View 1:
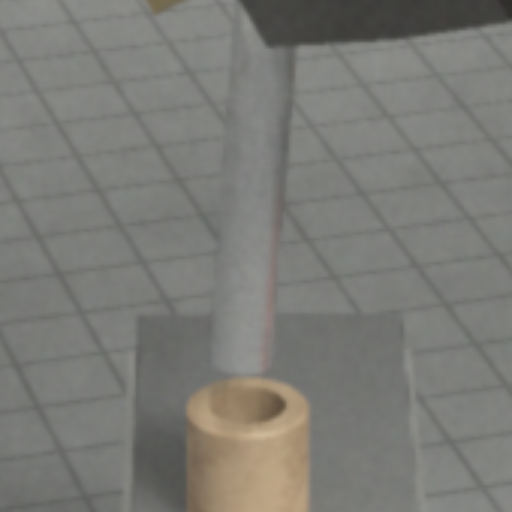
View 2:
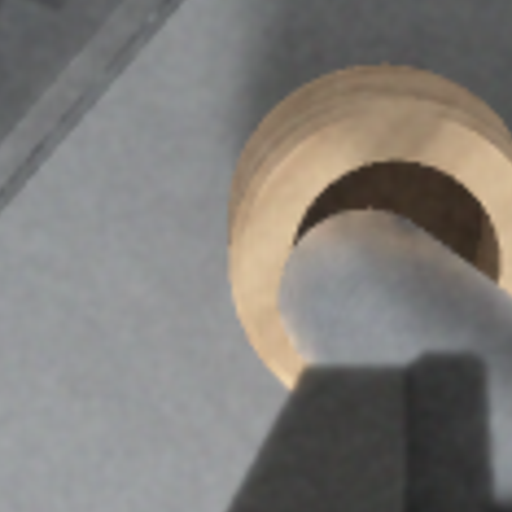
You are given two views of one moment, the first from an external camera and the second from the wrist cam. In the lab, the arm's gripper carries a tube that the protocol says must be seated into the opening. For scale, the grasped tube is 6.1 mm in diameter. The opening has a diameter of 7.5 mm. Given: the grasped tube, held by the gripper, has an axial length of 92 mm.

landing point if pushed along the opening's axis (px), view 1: (239, 410)

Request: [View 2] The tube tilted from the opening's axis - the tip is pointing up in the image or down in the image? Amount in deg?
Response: down, 0.9 deg

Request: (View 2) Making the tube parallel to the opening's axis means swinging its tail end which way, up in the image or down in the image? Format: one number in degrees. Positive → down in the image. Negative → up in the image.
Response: 0.9

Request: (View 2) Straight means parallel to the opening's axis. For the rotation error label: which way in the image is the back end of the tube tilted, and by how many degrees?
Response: Right, 6.4°
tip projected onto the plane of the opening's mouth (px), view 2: (360, 274)
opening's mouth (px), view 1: (247, 405)
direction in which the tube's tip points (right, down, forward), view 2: [-0.21, -0.19, 0.96]
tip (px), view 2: (365, 296)

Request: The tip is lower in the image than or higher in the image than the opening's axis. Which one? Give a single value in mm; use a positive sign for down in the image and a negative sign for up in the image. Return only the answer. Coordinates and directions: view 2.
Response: 0.3
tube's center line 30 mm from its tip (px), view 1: (262, 62)
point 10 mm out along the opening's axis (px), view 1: (247, 312)
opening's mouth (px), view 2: (396, 265)
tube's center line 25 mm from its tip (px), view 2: (493, 411)
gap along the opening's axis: 5.3 mm
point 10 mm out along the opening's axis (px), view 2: (409, 308)
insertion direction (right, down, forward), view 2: [-0.10, -0.21, 0.97]
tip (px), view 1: (239, 361)
